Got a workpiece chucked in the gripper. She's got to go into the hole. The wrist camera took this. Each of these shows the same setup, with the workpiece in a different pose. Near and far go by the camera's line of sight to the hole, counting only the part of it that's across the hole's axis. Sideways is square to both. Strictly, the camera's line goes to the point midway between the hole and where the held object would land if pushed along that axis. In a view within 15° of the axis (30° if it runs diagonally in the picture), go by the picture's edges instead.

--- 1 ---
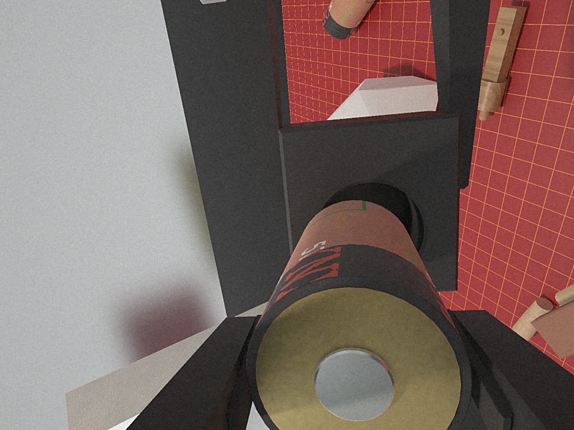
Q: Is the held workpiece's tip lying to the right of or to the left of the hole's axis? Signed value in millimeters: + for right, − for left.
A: -6.3
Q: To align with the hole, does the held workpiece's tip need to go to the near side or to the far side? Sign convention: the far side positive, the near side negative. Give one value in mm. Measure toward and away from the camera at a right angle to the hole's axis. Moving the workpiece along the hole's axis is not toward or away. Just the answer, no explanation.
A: -0.9
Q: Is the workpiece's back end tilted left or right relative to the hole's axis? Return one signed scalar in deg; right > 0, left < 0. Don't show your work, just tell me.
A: -3
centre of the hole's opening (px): [370, 234]
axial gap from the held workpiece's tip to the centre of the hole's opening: 11.1 mm

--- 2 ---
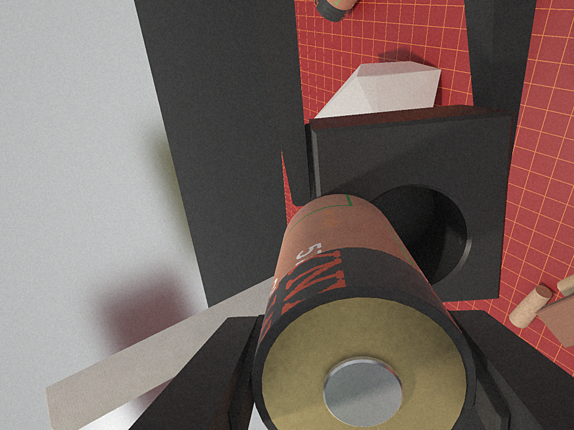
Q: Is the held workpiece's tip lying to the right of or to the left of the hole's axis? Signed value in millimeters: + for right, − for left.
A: -19.8
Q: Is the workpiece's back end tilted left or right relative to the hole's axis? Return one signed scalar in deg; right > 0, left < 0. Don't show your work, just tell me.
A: -1
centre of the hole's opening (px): [410, 242]
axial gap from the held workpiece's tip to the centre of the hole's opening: 1.1 mm

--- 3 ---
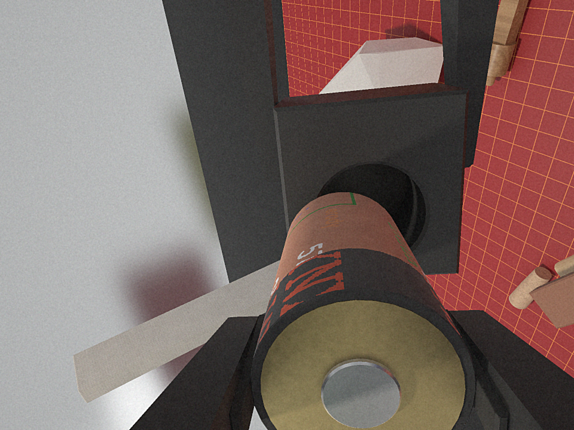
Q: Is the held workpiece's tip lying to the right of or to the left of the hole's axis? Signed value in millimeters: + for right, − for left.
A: -9.9
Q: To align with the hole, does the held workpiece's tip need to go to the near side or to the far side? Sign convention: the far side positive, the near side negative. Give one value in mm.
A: -3.8
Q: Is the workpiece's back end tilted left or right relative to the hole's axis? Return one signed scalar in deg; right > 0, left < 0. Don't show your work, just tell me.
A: 1
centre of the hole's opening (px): [370, 217]
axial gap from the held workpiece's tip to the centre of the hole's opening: 8.6 mm

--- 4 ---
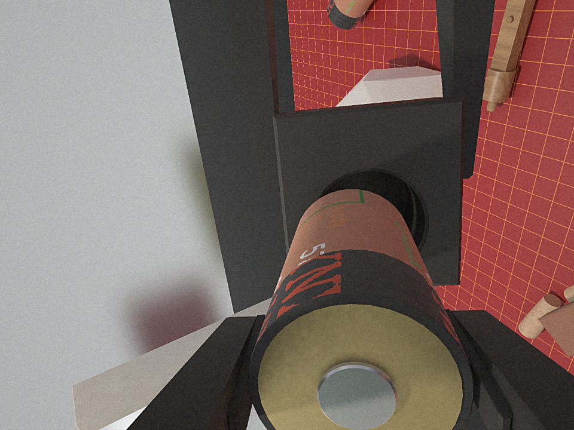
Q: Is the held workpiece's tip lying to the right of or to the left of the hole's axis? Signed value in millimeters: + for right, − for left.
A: -6.3
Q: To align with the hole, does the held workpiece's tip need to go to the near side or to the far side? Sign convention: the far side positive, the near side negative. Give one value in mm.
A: -2.0
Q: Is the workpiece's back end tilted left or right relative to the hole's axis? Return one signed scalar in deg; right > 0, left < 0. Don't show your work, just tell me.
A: -2
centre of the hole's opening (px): [369, 225]
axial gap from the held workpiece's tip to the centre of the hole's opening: 6.8 mm

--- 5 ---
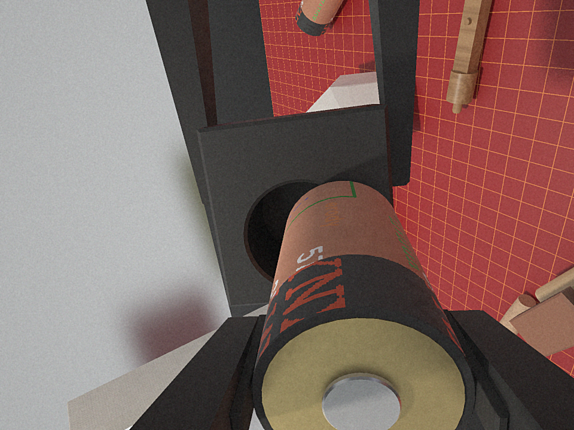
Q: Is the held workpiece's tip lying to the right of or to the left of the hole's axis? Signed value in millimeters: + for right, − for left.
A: 11.7
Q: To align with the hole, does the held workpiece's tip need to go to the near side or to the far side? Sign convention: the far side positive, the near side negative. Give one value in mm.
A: 1.7
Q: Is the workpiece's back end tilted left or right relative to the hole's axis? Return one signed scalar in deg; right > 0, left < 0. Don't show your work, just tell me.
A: 0
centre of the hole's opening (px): [302, 237]
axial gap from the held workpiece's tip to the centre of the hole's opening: 1.5 mm

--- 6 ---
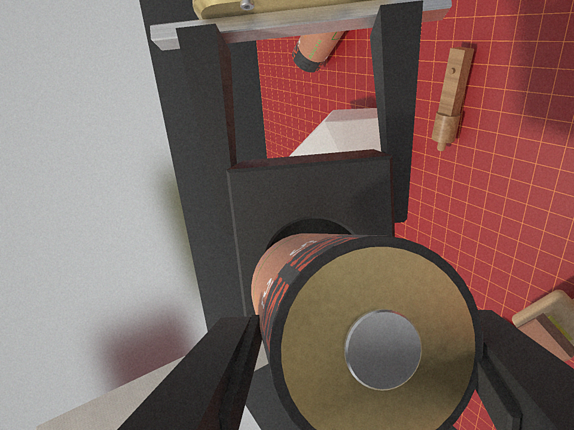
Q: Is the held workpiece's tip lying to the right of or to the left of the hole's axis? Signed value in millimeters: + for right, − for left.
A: -2.8
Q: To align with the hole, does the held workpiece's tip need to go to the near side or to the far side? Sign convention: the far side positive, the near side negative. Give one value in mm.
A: -0.6
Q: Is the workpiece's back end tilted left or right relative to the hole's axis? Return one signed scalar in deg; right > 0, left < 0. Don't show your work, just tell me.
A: 11
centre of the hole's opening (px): [314, 266]
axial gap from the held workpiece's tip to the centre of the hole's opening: 16.8 mm

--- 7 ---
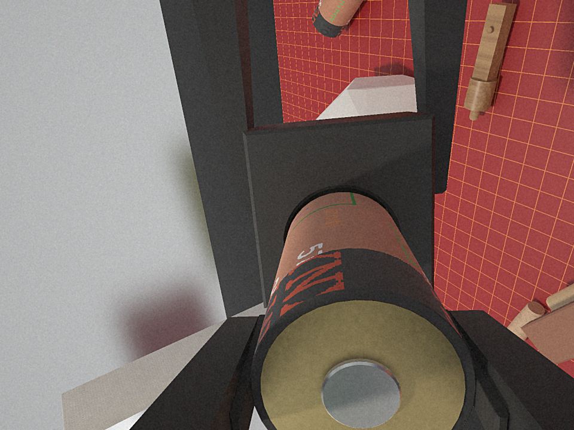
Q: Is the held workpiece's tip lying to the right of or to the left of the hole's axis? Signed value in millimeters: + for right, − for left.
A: 0.0
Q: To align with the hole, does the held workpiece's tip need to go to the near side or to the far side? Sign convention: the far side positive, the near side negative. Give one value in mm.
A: 0.0
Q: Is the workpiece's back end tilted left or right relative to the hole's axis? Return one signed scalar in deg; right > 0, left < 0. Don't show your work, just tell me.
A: 0
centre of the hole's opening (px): [341, 242]
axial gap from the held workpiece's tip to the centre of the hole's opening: 3.3 mm

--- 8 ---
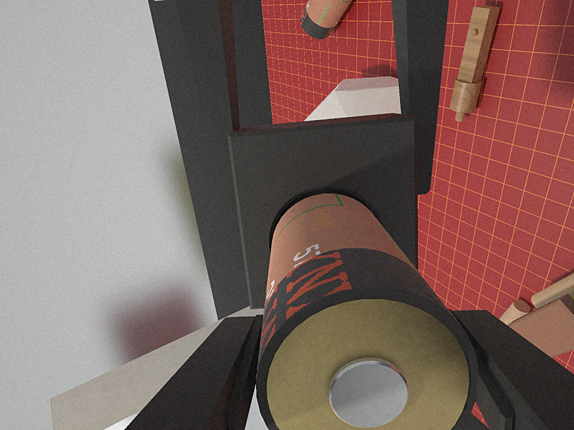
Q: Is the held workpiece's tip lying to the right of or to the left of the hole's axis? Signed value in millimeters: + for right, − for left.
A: 0.1
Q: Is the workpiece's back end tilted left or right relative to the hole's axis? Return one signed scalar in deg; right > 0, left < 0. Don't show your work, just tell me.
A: 4
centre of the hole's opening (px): [326, 243]
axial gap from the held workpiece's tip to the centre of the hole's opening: 3.8 mm
